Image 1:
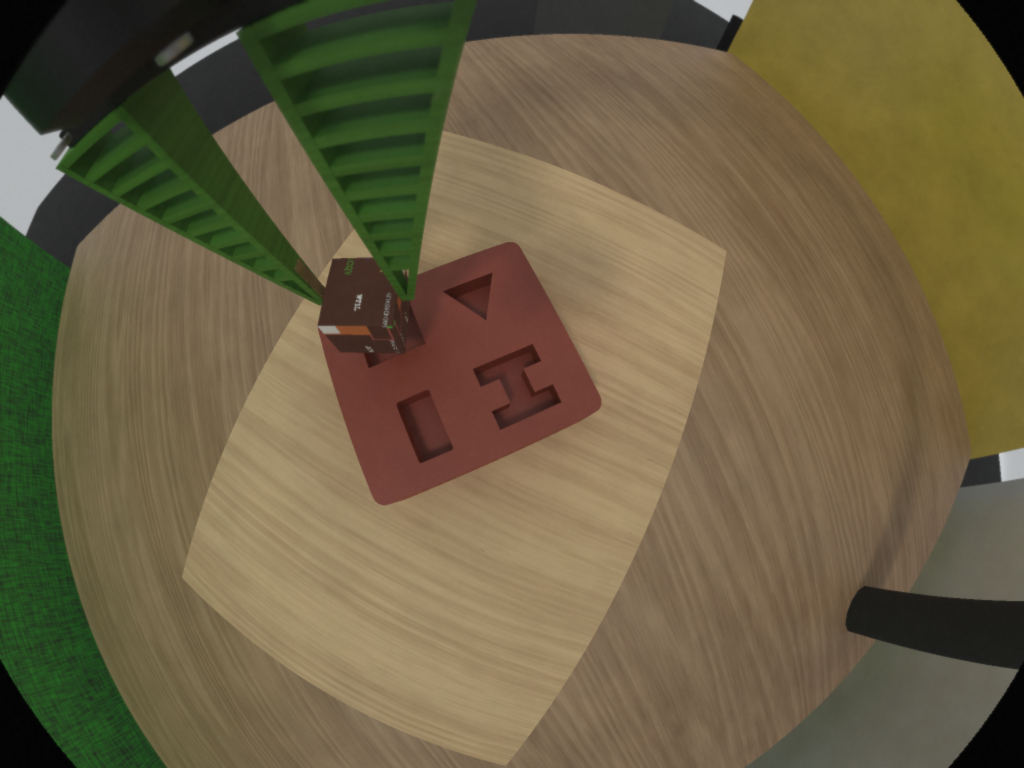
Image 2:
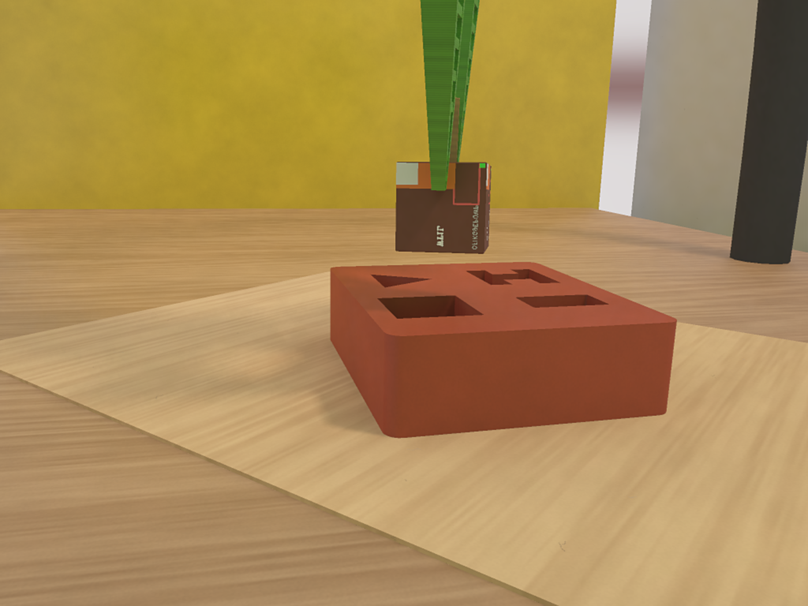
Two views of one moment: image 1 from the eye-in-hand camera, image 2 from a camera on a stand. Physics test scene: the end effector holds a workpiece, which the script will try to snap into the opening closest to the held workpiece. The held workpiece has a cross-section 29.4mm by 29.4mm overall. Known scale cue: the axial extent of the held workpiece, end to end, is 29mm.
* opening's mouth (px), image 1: x=387, y=329
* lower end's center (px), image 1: x=376, y=322
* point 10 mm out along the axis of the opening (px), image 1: x=382, y=321
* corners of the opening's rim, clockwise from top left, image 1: x=352, y=316, x=405, y=293, x=425, y=343, x=368, y=368
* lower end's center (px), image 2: x=444, y=249
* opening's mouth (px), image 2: x=428, y=306
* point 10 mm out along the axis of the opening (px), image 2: x=429, y=278
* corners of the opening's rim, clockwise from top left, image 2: x=376, y=298, x=455, y=295, x=484, y=314, x=397, y=318
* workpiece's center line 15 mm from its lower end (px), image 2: x=445, y=205
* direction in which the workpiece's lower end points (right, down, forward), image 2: [-0.01, 0.99, 0.16]
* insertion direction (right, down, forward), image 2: [-0.02, 0.97, 0.23]
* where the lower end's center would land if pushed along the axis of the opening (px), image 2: x=442, y=306
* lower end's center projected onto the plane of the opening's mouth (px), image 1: x=387, y=338
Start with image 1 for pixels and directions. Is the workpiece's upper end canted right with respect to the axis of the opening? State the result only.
yes
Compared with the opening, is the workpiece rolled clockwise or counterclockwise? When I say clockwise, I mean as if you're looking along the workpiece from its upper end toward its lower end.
clockwise
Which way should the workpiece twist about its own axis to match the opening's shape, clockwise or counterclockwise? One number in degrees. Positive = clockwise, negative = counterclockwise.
-25
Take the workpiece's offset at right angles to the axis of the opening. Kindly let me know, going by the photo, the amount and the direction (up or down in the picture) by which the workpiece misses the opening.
Down, 4.9 mm
